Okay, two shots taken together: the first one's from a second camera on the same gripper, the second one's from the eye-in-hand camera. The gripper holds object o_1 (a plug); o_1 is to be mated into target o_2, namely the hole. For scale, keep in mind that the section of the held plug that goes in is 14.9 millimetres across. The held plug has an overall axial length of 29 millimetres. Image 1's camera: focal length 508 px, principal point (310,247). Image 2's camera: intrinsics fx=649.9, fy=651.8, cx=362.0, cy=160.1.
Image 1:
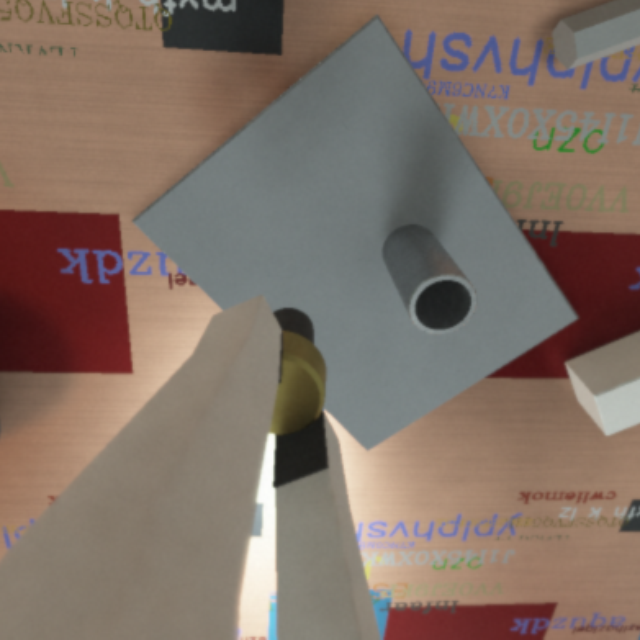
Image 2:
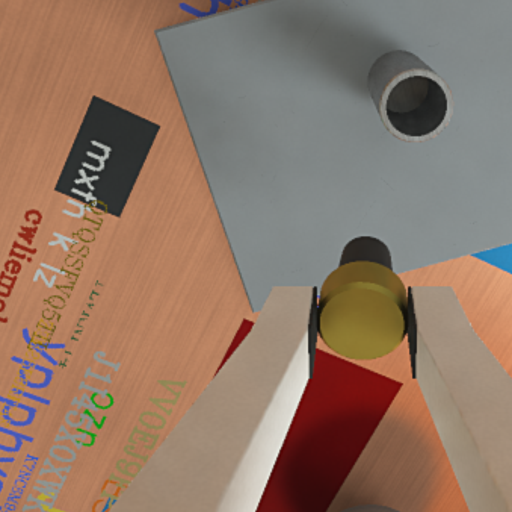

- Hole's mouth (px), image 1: (443,305)
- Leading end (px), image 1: (289,329)
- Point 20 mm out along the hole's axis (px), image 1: (469,348)
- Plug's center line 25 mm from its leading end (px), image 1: (277,385)
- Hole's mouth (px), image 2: (416,106)
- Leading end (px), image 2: (366,258)
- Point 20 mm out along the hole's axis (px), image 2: (430,125)
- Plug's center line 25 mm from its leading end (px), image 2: (362,313)
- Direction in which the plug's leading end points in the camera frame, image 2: [0.04, -0.37, 0.93]
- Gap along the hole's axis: 2.7 mm
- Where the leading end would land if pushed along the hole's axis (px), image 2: (365,253)
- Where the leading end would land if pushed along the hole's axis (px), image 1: (288,324)
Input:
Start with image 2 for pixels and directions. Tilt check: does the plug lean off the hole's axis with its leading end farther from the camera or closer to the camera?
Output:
Closer
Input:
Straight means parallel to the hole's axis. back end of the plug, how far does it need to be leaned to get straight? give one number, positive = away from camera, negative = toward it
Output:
-2.6°
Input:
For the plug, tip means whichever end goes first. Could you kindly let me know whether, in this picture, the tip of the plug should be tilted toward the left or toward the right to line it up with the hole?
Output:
The tip should be tilted toward the left.
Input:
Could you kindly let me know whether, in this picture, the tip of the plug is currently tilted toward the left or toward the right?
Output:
The tip is tilted toward the right.
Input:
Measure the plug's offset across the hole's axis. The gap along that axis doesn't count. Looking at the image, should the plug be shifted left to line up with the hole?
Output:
No
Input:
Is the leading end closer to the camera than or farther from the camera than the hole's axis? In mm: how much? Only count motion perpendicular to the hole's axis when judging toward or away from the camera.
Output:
Farther, 33.3 mm
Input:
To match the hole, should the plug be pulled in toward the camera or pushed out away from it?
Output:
Pulled in
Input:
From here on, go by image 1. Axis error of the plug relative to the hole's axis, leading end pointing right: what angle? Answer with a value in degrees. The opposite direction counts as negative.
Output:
5.6
